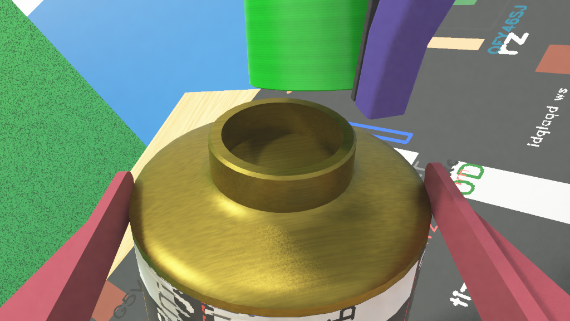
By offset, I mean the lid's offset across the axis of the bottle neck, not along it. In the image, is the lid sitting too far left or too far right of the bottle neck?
Right
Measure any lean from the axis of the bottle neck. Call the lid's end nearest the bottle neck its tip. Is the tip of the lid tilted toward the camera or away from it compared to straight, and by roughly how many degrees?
Toward the camera, 20.1°
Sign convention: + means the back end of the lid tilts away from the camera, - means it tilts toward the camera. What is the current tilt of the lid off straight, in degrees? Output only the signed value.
+20.1
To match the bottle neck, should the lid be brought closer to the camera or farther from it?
Closer
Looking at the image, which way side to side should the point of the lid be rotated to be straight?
Left
